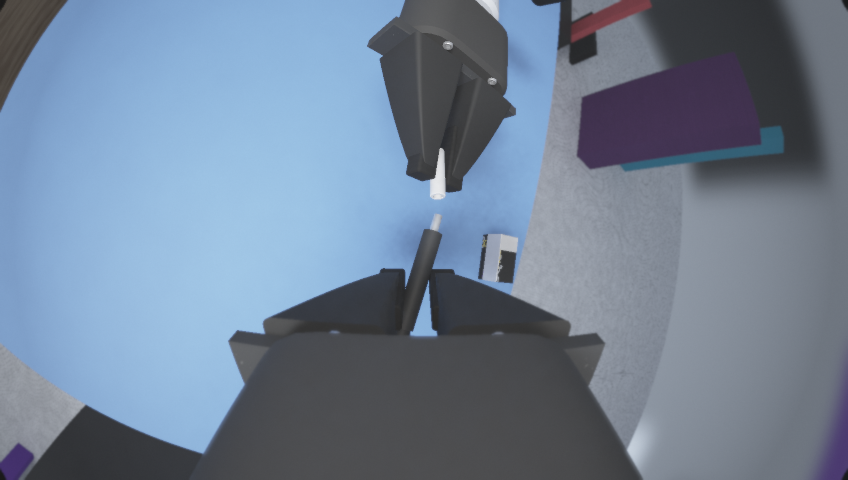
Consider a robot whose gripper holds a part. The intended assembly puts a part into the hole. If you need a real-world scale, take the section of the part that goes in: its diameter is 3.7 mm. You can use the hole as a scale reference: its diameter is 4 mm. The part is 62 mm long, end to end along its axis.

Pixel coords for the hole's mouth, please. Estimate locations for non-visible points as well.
(437, 196)
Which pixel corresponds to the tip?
(438, 215)
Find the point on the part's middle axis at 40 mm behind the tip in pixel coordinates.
(409, 307)
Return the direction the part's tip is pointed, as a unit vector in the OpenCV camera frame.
[0.29, -0.93, 0.21]
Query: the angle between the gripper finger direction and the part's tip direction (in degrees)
62 degrees
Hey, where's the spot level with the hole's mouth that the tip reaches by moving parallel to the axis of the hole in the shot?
(437, 193)
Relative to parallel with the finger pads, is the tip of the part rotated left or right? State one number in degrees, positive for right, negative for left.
17
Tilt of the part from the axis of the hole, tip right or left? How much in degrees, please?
right, 17 degrees
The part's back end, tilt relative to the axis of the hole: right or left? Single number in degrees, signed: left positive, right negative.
17
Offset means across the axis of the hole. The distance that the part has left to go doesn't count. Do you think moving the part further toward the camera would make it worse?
Yes
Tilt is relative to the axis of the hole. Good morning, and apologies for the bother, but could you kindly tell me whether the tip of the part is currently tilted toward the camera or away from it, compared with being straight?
Toward
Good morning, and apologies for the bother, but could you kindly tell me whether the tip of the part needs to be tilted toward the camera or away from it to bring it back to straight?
Away
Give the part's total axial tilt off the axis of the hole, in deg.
17 degrees
